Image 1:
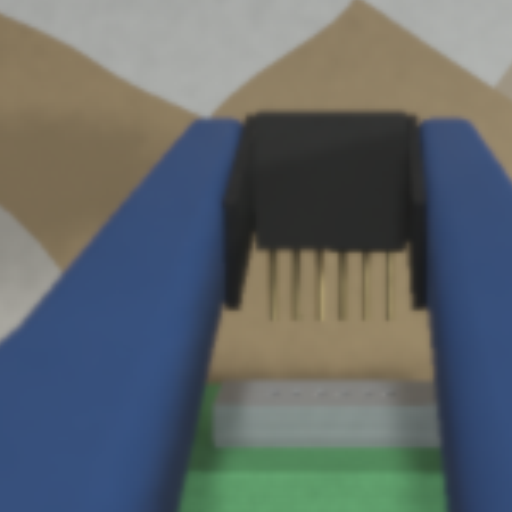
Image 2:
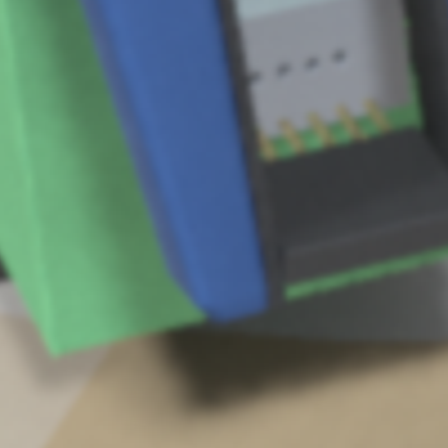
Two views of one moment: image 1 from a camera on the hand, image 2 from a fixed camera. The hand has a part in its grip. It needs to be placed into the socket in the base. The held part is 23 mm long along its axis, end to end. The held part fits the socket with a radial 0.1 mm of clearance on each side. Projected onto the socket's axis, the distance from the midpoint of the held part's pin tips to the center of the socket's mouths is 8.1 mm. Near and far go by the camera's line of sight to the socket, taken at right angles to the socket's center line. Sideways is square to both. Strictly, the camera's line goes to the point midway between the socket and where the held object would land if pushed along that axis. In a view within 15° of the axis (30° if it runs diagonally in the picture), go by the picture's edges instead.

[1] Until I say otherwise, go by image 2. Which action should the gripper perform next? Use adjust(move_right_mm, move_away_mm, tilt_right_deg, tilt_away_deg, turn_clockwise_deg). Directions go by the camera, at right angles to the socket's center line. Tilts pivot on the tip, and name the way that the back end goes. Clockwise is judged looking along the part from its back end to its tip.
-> adjust(0.1, 0.0, 0, 0, 0)
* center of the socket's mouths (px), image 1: (331, 393)
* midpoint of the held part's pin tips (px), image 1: (331, 320)
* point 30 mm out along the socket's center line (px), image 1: (330, 120)
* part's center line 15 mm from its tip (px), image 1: (330, 183)
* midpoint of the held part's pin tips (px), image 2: (298, 119)
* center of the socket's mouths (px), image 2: (270, 75)
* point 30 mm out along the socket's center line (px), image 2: (378, 241)
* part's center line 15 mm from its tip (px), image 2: (351, 202)
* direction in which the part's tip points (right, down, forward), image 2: [-0.36, -0.49, 0.79]
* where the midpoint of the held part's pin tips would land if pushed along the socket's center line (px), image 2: (270, 76)
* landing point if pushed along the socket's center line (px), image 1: (332, 392)
